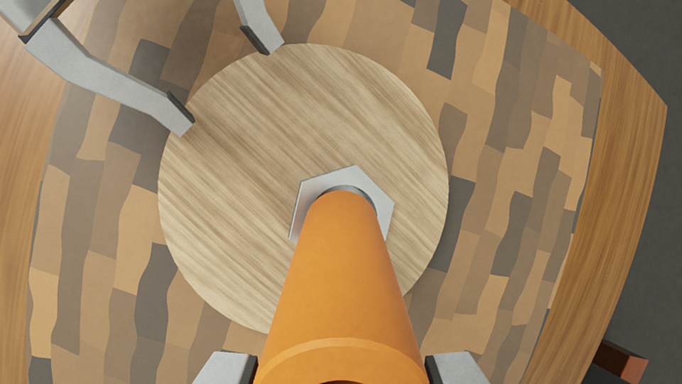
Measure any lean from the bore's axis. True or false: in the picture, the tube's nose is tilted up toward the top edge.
True

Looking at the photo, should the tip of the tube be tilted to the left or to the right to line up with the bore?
To the left.

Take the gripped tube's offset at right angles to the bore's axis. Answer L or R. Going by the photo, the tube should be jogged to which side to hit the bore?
R

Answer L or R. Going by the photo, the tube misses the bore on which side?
L

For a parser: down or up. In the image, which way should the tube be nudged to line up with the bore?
up
